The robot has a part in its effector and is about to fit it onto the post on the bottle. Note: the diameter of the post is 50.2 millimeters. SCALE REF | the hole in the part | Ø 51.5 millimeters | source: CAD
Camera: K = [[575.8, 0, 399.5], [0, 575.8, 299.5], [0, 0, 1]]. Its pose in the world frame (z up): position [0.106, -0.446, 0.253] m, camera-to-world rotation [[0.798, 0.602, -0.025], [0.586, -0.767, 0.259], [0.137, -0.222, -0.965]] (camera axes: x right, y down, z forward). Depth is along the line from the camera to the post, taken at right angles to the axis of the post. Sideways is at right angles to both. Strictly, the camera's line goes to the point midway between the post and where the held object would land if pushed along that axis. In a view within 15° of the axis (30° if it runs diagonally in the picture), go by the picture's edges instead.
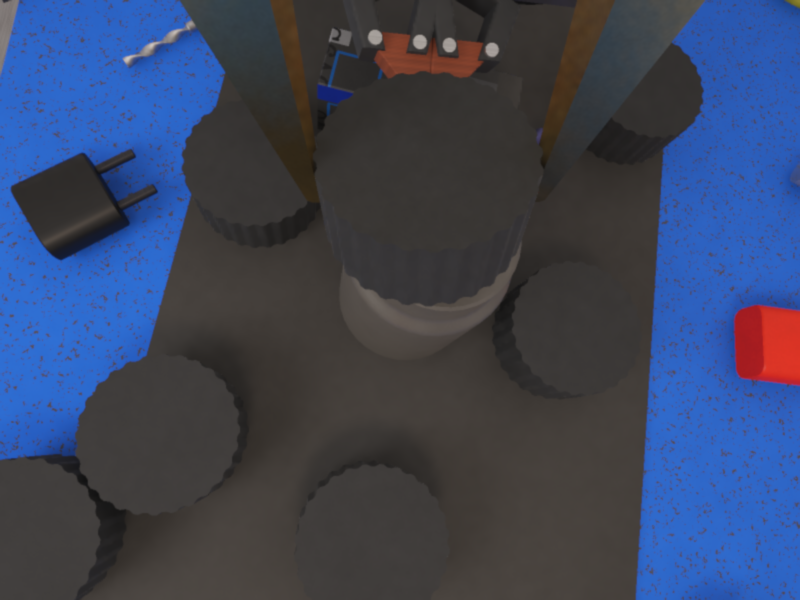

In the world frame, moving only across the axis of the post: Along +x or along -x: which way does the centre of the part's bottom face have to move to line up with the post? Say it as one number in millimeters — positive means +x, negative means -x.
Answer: 6.8
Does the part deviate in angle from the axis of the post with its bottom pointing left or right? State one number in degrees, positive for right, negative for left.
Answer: 13
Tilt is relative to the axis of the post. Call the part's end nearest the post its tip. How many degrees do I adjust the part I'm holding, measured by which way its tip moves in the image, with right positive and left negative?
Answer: -13°
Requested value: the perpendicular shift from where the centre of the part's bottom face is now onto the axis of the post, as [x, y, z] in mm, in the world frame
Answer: [6.8, 4.7, 0.0]
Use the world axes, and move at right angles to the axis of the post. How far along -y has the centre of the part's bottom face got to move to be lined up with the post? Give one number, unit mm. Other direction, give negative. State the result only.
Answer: -4.7
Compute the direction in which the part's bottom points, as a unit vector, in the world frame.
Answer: [0.24, -0.11, -0.96]
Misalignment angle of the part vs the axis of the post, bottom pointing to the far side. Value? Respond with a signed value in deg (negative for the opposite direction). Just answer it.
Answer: -8
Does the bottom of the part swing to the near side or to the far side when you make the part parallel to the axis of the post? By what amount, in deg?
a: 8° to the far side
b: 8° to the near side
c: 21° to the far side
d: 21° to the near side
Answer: a
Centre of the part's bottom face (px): (423, 218)
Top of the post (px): (444, 231)
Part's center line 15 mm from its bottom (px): (425, 186)
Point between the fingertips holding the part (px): (425, 195)
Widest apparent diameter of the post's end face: 155 px
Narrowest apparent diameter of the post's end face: 143 px
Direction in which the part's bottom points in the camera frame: [0.00, 0.44, 0.90]
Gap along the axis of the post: 9.3 mm
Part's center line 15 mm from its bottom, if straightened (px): (433, 198)
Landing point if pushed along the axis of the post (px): (418, 229)
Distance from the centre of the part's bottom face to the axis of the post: 8.2 mm
